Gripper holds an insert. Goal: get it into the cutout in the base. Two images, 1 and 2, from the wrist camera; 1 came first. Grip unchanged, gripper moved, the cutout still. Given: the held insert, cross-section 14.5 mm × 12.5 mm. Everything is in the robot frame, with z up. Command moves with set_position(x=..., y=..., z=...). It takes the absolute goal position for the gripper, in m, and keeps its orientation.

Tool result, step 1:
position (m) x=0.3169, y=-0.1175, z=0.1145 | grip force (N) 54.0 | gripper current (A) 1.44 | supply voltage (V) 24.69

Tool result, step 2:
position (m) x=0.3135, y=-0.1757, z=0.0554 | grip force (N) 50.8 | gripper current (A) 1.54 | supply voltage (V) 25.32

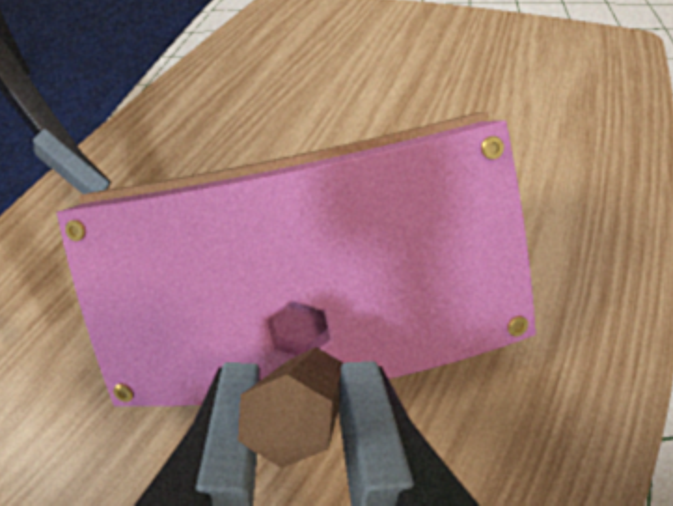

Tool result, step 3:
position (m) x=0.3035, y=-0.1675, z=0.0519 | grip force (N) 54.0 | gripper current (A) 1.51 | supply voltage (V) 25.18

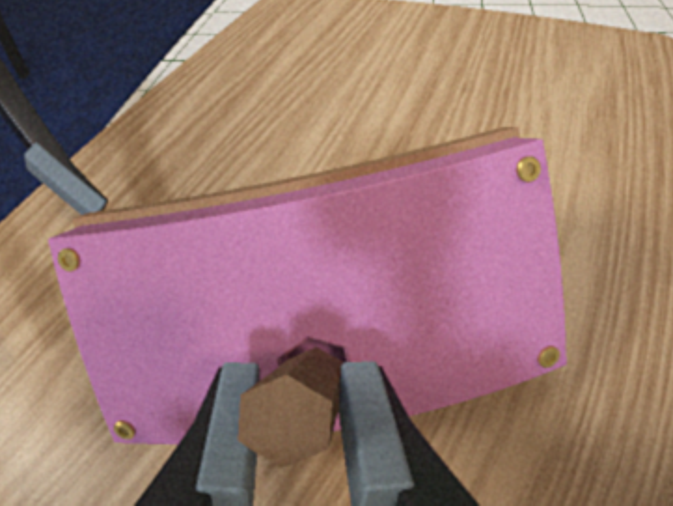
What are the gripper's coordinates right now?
x=0.3035, y=-0.1675, z=0.0519

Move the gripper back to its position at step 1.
set_position(x=0.3169, y=-0.1175, z=0.1145)

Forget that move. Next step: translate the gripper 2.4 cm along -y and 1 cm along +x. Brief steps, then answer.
Now at x=0.3035, y=-0.1675, z=0.0519
Move by x=0.0100, y=-0.0240, z=0.0000
x: 0.3035 + 0.0100 = 0.3135
y: -0.1675 - 0.0240 = -0.1915
z: 0.0519 + 0.0000 = 0.0519
So: set_position(x=0.3135, y=-0.1915, z=0.0519)
